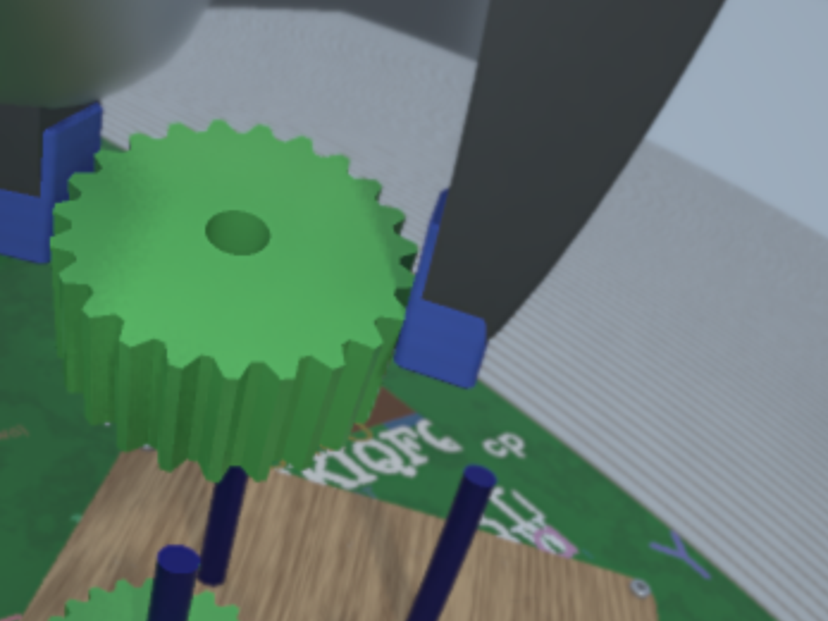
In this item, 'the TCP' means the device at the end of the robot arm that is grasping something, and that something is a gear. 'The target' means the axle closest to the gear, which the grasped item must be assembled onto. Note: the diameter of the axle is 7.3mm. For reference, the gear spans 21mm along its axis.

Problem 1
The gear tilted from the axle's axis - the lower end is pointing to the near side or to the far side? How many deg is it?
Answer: 21 degrees to the far side
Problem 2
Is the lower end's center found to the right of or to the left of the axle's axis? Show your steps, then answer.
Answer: Lower end at (221, 342), axle at (178, 558)
Gap along the axis ≈ 41.7 mm
Pushed straight on, it lands at (182, 565)
Its miss has a component of 4.7 px right
Scale that way ≈ 6.06 px/mm
Offset = 4.7 / 6.06 = 0.8 mm
Answer: Right
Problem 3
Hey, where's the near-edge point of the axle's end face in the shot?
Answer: (175, 573)
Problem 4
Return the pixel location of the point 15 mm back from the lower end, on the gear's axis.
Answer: (232, 267)
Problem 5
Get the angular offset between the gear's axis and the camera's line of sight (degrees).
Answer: 40
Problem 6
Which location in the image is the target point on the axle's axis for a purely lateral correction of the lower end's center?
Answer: (216, 337)
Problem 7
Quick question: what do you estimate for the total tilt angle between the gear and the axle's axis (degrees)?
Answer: 21
